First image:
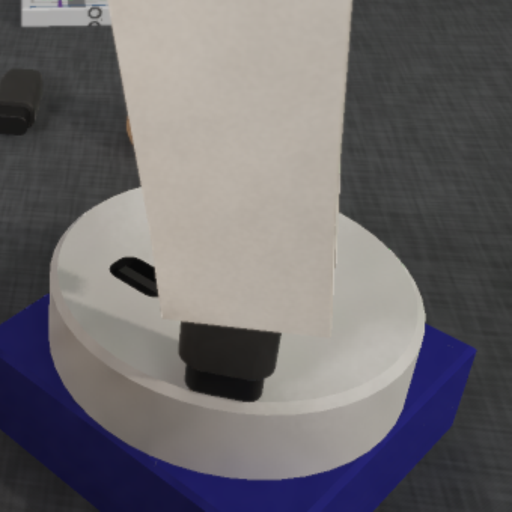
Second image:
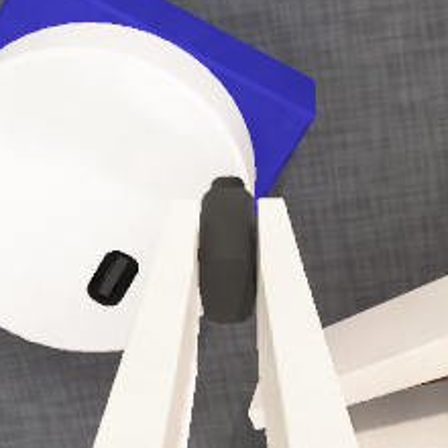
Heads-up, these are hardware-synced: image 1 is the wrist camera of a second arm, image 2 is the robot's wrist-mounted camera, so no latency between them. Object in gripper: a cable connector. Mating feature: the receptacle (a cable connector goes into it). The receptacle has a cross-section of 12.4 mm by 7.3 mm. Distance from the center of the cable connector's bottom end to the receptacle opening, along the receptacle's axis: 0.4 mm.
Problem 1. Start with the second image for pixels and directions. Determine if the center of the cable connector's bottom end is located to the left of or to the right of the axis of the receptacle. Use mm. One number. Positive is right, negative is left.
18.0

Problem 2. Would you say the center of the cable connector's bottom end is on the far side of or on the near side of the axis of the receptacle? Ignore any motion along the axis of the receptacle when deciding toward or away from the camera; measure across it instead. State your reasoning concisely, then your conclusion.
The second image: tip at (228, 203), receptacle at (112, 278)
The first image: tip at (223, 382), receptacle at (142, 276)
Let g be the gap along the axis, d the offset away from the second image's camera, and s the offset to the right in the second image
s ≈ 18.0 mm
In the second image it looks -19.0 mm out along the axis: 0.54 g + 0.84 d - 0.07 s = -19.0
In the first image it looks -15.2 mm out along the axis: 0.78 g + 0.23 d - 0.59 s = -15.2
Solving: g = 0.4 mm, d = -21.4 mm
Answer: Near side

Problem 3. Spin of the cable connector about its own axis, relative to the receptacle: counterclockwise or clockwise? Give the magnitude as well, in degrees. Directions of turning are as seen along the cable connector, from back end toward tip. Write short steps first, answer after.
Across its tip, its midline runs from (210, 203) to (246, 202)
Matched to the receptacle, that would run from (212, 195) to (243, 210)
So it's rolled about 30° counterclockwise
Answer: Counterclockwise, 30 deg
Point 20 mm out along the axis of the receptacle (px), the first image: (149, 185)
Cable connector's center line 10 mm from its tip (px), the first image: (228, 337)
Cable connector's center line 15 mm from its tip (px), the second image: (228, 244)
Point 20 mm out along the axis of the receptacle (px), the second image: (92, 340)
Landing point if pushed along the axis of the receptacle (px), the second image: (228, 202)
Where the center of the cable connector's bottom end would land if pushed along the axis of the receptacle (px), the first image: (223, 384)

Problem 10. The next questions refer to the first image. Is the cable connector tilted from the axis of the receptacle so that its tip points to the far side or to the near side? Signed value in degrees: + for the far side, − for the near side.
4

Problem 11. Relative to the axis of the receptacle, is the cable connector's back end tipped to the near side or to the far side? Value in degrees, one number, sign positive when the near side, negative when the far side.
4
